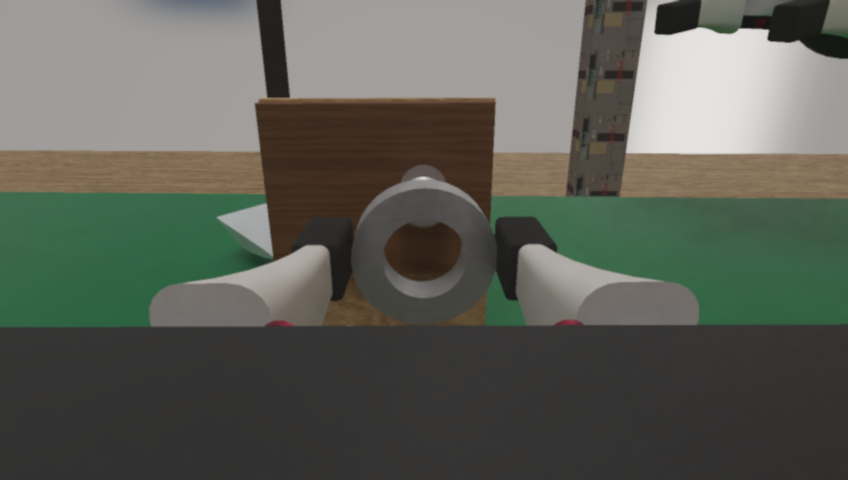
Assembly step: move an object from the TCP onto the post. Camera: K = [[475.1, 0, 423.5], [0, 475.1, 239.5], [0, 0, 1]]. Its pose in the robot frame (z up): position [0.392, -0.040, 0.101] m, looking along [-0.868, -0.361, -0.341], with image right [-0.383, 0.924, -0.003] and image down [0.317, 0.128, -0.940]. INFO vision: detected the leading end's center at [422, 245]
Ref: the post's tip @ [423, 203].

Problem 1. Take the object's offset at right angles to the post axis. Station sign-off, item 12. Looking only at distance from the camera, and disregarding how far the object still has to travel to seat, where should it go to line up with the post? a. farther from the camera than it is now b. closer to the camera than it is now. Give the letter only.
b
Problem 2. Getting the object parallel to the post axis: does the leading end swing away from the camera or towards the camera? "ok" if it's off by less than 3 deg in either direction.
ok
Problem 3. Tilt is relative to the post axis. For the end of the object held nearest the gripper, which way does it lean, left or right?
right
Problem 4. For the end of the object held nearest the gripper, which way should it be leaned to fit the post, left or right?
left
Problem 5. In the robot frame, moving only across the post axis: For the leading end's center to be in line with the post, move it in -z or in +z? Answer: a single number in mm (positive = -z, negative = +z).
-2
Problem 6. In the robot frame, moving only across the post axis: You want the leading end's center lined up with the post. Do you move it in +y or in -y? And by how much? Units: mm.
0 mm
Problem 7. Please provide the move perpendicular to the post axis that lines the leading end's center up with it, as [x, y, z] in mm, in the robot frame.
[-0.1, 0.2, 2.1]
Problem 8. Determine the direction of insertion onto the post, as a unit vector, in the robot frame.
[-0.92, -0.38, 0.00]
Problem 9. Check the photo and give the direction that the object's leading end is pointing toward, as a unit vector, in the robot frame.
[-0.90, -0.43, -0.01]
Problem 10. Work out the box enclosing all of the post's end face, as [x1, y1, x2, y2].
[401, 181, 445, 224]
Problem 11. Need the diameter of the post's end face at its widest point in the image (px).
45 px
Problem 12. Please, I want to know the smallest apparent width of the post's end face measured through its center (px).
43 px
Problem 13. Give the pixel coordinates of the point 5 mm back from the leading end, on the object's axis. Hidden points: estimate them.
[423, 252]
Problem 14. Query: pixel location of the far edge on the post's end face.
[423, 225]
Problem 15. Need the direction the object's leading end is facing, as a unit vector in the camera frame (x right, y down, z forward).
[-0.05, -0.33, 0.94]
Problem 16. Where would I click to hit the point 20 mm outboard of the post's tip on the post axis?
[423, 223]
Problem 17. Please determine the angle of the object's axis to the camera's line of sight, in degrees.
20 deg
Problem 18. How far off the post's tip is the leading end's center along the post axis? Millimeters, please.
32 mm
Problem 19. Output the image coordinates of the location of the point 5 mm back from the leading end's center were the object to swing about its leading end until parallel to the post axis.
[422, 253]
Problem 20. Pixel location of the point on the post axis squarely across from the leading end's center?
[423, 237]
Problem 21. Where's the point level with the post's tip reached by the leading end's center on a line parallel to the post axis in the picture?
[422, 210]
